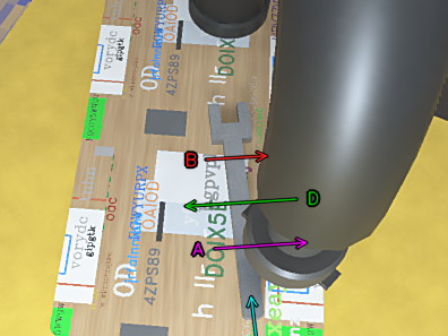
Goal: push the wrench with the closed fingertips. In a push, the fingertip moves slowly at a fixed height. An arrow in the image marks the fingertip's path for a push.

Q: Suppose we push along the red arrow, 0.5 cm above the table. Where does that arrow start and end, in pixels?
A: From (205, 159) to (266, 155)

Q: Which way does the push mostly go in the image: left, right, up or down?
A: right

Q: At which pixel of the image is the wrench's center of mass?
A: (238, 193)

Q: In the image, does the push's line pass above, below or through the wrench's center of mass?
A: Above it

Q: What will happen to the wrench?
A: It slides, and turns clockwise by about 25° (seen from above).
